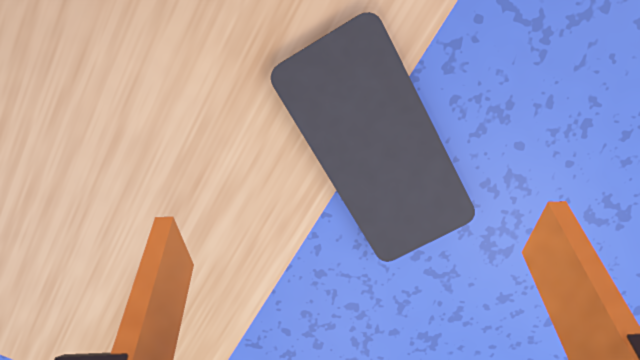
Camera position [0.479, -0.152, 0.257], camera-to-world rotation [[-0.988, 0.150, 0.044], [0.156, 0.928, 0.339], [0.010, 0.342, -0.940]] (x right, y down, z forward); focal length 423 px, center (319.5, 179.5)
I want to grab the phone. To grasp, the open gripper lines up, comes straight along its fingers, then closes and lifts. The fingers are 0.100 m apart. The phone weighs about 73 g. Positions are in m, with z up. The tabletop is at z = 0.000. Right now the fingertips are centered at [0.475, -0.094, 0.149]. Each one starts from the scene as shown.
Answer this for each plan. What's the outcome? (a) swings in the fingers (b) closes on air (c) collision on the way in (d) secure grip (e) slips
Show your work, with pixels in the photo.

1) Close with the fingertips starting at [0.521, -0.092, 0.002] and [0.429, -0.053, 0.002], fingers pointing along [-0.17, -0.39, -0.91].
Open fingertips: [263, 138] and [416, 175]
Their height above the table: 0.002 m
Way in: a finger hits the phone at [411, 200].
Answer: c

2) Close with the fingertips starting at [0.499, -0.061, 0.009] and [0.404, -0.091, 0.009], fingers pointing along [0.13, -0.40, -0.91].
Open fingertips: [306, 184] and [456, 112]
Their height above the table: 0.009 m
Way in: clear.
The fingers overlap it by 0.005 m from their tips.
Width at the pads: 0.070 m
Once gripped, the pads press on it about 5° from head-on.
Weight: about 73 g
Center of mass: [377, 148]
The pads can hold that.
Answer: d
